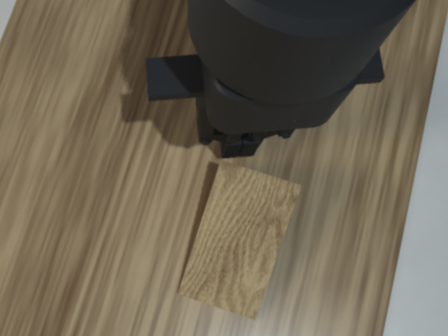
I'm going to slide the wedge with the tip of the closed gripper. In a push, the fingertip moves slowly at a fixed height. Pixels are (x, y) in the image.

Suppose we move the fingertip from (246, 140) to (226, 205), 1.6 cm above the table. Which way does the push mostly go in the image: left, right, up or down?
down

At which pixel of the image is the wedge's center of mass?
(242, 225)

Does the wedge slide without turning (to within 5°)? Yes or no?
No
